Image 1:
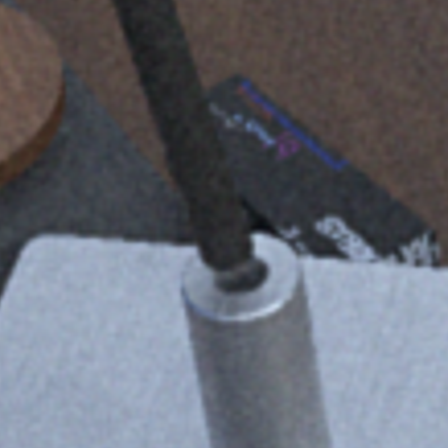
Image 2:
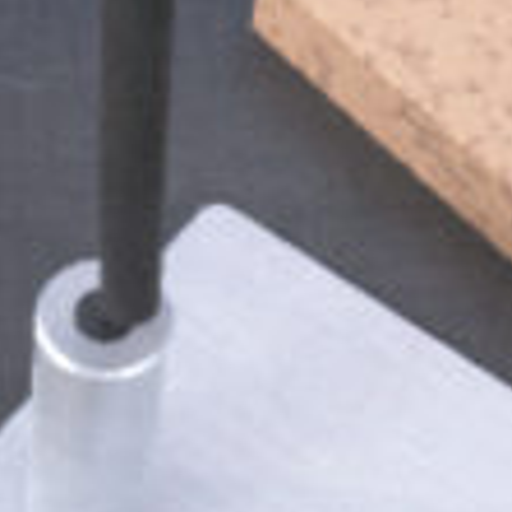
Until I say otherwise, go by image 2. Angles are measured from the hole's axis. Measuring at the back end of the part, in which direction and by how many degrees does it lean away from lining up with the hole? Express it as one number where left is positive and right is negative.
+3°
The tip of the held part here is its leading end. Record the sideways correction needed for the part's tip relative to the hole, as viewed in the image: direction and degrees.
Left, 3°
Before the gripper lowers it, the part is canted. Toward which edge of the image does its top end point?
Left
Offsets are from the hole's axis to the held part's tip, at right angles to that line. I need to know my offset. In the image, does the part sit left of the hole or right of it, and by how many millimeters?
Right of it, 2 mm
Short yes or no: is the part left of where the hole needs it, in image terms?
No
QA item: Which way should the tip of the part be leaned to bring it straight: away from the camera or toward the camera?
The tip should be leaned 6° away from the camera.
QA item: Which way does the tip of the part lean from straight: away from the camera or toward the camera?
The tip leans 6° toward the camera.
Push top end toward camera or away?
toward
